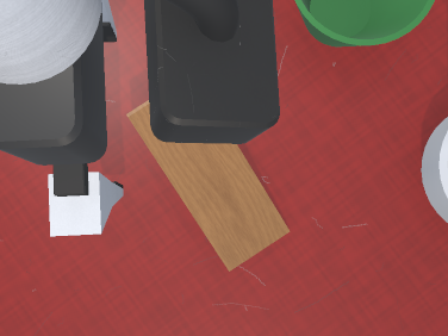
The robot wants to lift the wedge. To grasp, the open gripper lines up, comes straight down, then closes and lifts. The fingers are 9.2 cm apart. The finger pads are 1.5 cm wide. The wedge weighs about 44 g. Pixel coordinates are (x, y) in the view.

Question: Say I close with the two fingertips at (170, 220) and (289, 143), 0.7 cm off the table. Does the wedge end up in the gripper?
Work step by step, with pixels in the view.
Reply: Way in: clear.
The fingers overlap it by 0.6 cm from their tips.
Width at the pads: 4.8 cm
Once gripped, the pads press on it about 5° from head-on.
Weight: about 44 g
Center of mass: (198, 157), 2.4 cm horizontally from the middle of where it's gripped
The pads can hold that.
Answer: Yes.
